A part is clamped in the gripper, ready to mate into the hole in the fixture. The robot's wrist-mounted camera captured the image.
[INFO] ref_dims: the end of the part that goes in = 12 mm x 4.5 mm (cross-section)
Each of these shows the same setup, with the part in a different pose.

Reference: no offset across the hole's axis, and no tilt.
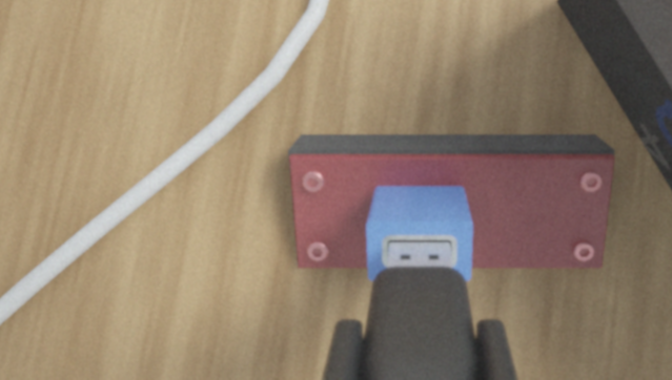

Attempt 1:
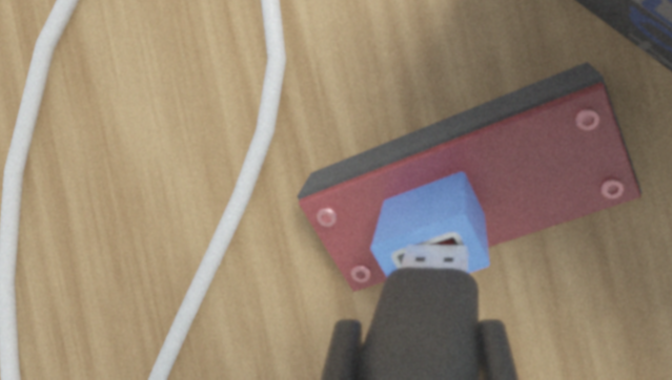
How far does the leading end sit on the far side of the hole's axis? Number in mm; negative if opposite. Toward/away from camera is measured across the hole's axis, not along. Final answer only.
-1

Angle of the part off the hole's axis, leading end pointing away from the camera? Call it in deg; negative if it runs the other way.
+7

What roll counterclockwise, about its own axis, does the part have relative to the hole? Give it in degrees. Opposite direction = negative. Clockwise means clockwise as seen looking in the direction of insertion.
-21
